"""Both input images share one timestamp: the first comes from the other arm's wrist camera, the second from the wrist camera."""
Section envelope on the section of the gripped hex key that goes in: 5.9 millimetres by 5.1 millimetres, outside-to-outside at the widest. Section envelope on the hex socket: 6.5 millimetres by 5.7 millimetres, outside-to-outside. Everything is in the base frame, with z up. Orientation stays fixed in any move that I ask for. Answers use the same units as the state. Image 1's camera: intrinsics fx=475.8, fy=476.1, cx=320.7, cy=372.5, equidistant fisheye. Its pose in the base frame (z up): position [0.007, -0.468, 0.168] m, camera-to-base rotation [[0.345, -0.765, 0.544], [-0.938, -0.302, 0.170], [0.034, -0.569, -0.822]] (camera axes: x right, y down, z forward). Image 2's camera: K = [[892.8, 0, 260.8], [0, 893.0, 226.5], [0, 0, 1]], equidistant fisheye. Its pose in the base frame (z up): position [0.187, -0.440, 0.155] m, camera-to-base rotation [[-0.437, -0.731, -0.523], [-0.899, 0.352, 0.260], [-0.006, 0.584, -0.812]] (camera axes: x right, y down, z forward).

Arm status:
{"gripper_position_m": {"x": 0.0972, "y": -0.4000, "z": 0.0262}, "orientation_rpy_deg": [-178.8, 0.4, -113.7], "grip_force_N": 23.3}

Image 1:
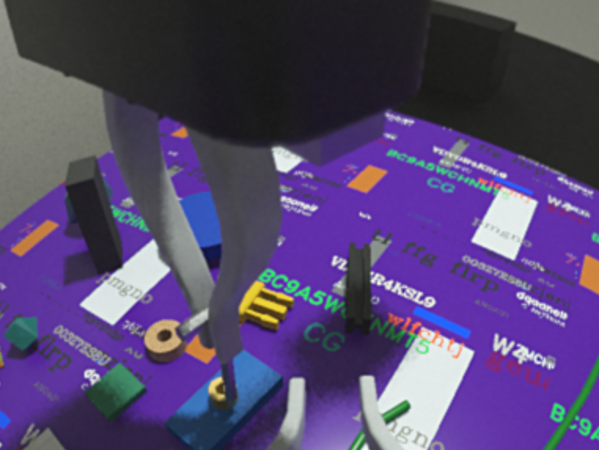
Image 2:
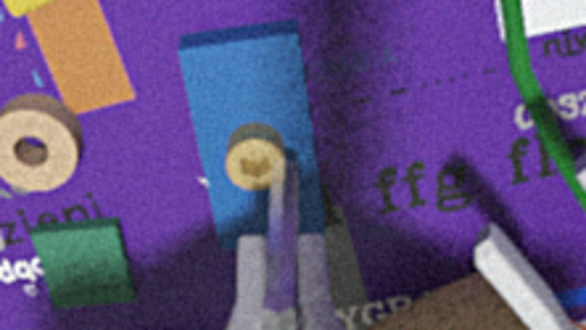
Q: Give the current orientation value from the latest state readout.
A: [-178.8, 0.4, -113.7]
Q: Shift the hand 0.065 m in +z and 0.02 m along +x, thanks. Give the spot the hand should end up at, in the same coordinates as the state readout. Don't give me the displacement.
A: {"x": 0.1172, "y": -0.4000, "z": 0.0912}
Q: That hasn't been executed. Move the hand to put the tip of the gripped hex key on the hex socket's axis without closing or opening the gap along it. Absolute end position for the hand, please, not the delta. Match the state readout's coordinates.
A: {"x": 0.1001, "y": -0.3944, "z": 0.0262}
